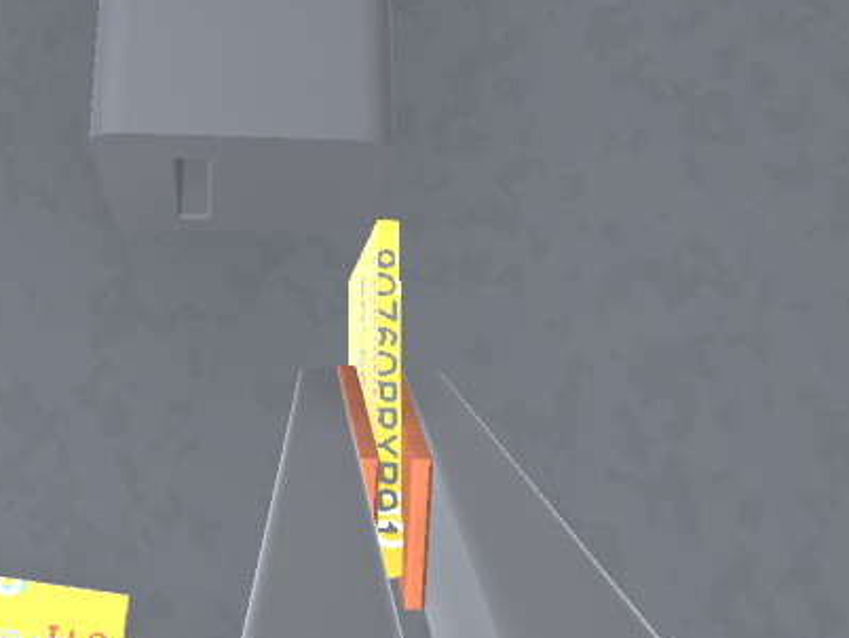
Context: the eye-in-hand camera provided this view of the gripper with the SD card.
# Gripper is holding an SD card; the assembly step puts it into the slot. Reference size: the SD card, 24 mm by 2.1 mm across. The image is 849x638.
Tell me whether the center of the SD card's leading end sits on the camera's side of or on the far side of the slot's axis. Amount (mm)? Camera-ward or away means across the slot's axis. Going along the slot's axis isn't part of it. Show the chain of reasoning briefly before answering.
Leading end at [371, 252], slot at [193, 191]
Gap along the axis ≈ 7.0 mm
Pushed straight in, it lands at [370, 189]
Its miss has a component of 5.5 px towards the camera
Scale that way ≈ 2.33 px/mm
Offset = 5.5 / 2.33 = 2.4 mm
Answer: camera's side, 2.4 mm

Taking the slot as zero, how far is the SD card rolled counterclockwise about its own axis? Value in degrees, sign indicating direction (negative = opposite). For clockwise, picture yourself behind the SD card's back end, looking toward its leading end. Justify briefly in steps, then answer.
Across its leading end, its midline runs from [362, 251] to [381, 252]
Matched to the slot, that would run from [362, 251] to [381, 252]
So it's rolled about 0°
Answer: 0

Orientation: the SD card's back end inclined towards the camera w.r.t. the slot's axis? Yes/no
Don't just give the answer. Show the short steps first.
If it were straight, the SD card would be seen about 78° from end-on
It's seen about 74° from end-on
Its back end leans 78 - 74 = 4° towards the camera, so its leading end points away from the camera
Answer: yes
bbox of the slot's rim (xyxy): [176, 159, 207, 218]
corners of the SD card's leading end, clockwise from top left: [377, 218], [399, 219], [366, 280], [348, 279]
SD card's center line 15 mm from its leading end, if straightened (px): [374, 396]
